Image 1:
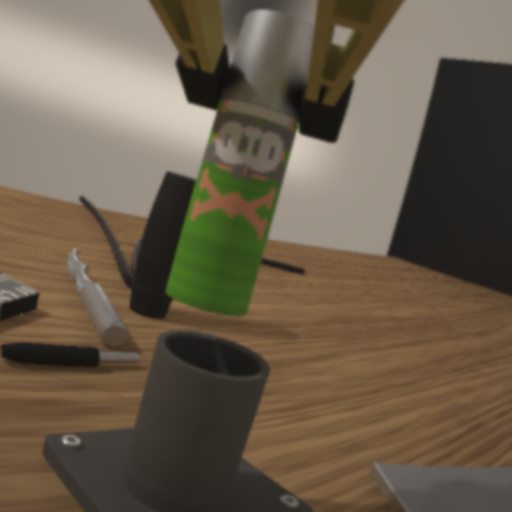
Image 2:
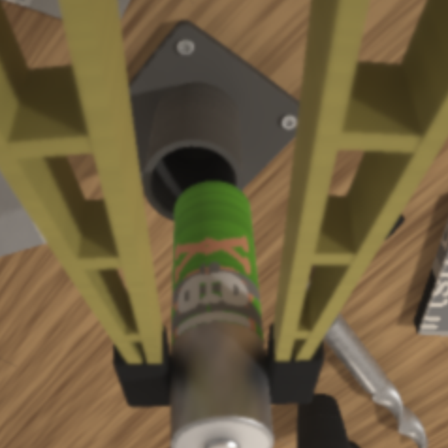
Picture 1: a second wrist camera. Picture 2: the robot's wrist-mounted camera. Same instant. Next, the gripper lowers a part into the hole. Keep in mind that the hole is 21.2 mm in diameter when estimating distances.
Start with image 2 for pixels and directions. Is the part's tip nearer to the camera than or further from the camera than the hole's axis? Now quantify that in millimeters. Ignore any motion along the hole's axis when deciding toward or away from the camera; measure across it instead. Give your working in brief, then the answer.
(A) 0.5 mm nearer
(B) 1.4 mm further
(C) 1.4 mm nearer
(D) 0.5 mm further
Image 2: tip at (212, 210), hole at (192, 184)
Image 1: tip at (205, 304), hole at (214, 353)
Let g be the gap along the axis, d the offset away from image 2's camera, and s the offset to the right in image 2
s ≈ 5.0 mm
In image 2 it looks 6.2 mm out along the axis: 0.52 g + 0.85 d - 0.02 s = 6.2
In image 1 it looks 10.0 mm out along the axis: 0.94 g + 0.34 d + 0.05 s = 10.0
Solving: g = 9.9 mm, d = 1.4 mm
Answer: B
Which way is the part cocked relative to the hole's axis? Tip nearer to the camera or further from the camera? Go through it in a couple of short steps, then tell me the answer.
If it were straight, the part would be seen about 34° from end-on
It's seen about 39° from end-on
Its back end leans 39 - 34 = 5° further from the camera, so its tip points nearer to the camera
Answer: Nearer
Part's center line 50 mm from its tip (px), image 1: (266, 86)
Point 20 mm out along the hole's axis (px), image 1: (239, 269)
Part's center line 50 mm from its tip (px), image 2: (219, 378)
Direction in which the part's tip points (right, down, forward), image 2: [-0.06, -0.81, 0.58]
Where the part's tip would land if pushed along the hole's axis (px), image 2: (212, 189)
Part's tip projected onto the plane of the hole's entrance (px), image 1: (194, 344)
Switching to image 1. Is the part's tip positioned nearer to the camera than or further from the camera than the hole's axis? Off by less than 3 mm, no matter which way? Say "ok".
ok
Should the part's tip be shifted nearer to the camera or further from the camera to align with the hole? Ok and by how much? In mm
Nearer, 2.2 mm
